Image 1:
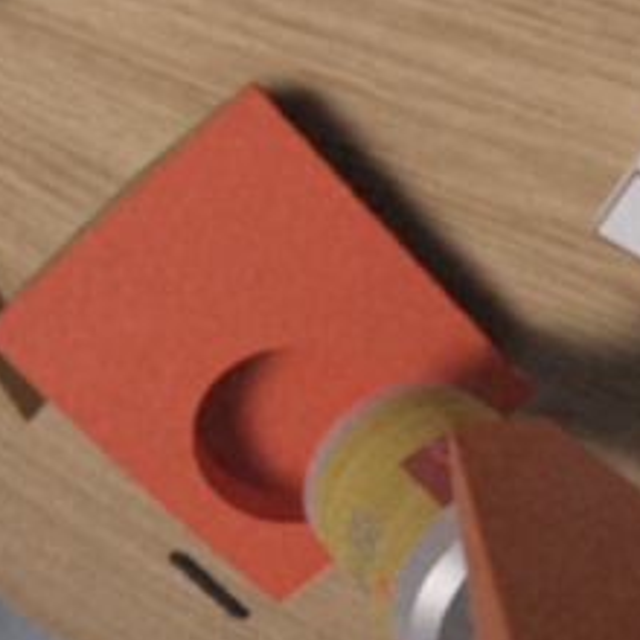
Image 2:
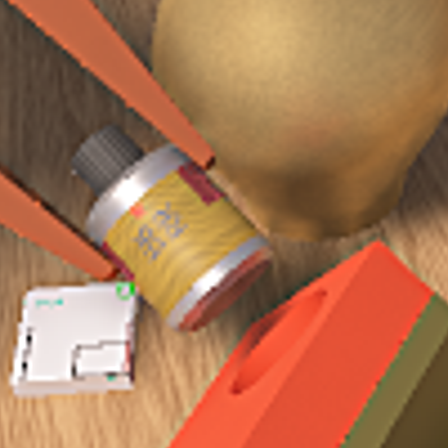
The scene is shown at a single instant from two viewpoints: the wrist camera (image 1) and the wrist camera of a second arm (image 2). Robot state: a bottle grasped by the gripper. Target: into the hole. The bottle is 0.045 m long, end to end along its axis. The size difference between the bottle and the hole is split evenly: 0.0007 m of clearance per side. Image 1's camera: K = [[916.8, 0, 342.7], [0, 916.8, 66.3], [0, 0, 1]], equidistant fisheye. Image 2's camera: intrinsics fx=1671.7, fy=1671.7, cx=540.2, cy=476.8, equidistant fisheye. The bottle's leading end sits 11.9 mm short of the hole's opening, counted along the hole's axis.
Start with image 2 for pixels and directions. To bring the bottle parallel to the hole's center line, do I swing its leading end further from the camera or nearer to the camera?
further
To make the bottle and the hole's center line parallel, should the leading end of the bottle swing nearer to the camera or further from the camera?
further
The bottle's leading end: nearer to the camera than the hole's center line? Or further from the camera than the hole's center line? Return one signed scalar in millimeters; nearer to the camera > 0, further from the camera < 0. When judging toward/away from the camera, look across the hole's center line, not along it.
-12.9
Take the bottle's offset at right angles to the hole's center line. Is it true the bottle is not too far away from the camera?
No
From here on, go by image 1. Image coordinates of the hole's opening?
(292, 439)
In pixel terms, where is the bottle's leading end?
(396, 467)
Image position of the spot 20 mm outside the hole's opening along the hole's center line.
(302, 506)
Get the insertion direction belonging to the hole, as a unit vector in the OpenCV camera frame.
[-0.11, -0.04, 0.99]
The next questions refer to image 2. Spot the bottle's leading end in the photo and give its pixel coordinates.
(230, 295)
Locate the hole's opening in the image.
(277, 341)
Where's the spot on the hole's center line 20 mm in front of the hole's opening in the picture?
(207, 278)
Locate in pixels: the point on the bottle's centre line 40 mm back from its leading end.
(108, 161)
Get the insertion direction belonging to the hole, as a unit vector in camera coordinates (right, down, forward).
[0.69, 0.63, 0.36]
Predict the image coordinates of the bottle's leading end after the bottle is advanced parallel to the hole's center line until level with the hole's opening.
(270, 332)
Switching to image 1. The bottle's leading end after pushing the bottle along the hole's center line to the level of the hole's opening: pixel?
(382, 430)
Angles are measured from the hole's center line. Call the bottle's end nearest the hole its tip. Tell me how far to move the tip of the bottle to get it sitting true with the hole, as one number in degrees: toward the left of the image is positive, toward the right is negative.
-16°
